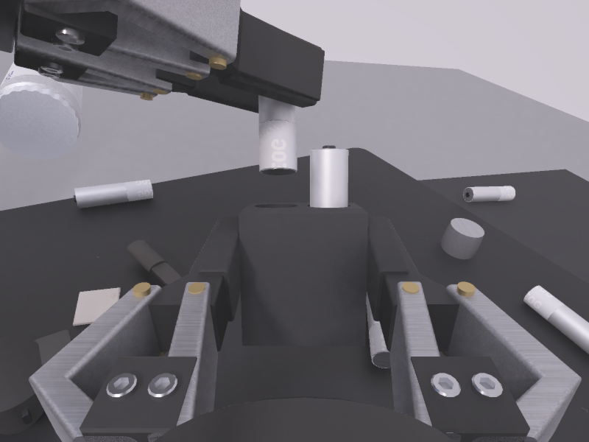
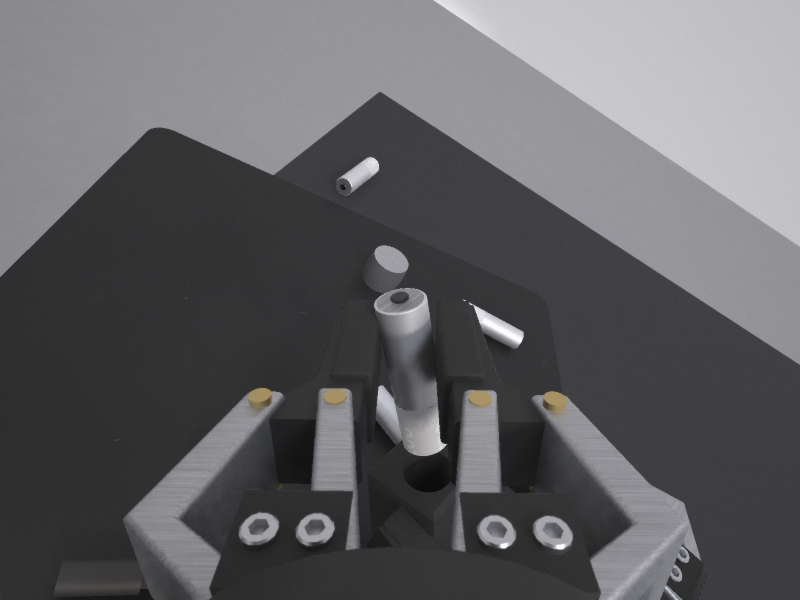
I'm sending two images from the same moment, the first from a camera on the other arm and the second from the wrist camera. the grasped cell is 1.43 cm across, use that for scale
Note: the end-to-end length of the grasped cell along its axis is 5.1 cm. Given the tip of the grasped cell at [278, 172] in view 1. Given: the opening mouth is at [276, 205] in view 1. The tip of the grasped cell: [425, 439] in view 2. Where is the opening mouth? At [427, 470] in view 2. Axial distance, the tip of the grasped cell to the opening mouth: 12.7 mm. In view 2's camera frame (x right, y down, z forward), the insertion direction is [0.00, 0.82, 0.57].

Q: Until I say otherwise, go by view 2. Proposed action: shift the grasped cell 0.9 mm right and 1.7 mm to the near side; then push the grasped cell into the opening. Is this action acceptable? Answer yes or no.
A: No. Tilt the grasped cell's back end 9° right and 6° to the near side, pivoting on its tip. Then make that move, and slide it straight in.

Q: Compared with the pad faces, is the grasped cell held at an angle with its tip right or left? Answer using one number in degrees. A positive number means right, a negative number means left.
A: 9

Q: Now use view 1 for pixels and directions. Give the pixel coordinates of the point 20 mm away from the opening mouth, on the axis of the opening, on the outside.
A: [275, 152]

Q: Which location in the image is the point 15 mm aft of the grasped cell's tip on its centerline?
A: [277, 133]

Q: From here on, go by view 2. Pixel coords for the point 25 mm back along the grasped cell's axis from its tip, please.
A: [414, 375]

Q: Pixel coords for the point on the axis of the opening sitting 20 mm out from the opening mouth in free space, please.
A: [429, 428]

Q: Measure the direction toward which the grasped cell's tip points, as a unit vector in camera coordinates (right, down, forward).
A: [0.15, 0.87, 0.47]

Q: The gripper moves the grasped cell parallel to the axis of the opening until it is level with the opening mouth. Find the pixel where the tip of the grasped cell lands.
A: [424, 465]

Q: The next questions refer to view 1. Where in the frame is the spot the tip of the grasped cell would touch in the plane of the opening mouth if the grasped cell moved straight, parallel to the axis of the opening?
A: [278, 205]
